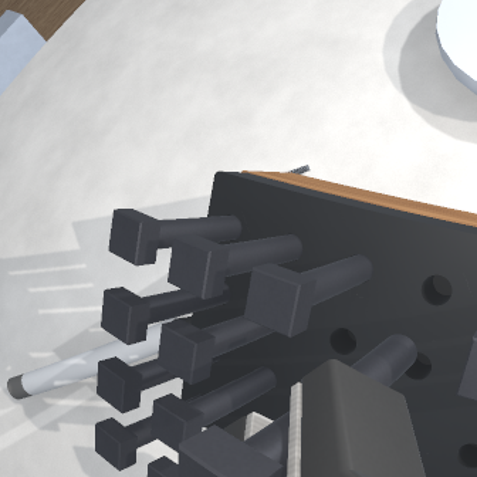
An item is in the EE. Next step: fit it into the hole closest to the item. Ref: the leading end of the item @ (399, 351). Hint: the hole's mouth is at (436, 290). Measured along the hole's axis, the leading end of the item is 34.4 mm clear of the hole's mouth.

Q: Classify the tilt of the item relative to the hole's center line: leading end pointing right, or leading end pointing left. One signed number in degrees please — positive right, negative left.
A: 5

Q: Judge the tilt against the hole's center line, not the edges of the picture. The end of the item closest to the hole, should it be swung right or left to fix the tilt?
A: It should be swung left.

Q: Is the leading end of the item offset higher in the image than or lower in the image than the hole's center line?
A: lower

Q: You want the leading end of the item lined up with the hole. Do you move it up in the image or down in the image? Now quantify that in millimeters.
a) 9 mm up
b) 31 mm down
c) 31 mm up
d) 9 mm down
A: a

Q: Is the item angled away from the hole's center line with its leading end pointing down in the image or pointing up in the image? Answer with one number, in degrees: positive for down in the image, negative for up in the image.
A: -4
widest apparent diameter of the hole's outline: 31 px
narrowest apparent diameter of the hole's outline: 30 px
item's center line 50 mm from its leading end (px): (283, 446)
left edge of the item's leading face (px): (383, 348)
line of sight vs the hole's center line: 19°
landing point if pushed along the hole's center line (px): (434, 317)
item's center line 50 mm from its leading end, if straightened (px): (303, 435)
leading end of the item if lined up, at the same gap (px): (402, 318)
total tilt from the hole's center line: 7°
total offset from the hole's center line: 9 mm
